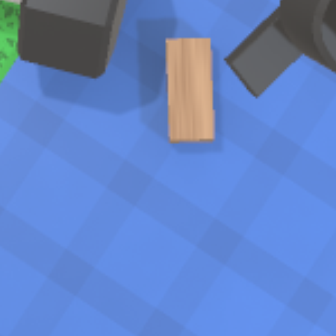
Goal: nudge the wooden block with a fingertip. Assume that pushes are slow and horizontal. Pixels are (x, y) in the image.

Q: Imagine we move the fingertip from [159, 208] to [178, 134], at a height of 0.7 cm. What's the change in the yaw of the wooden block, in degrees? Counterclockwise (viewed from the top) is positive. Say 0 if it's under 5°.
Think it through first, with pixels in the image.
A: In the image, it goes mostly up.
The center of mass is at [189, 90].
The push's line passes through the center of mass.
Pushing up, through the center of mass, slides it with almost no turn.
Answer: 0
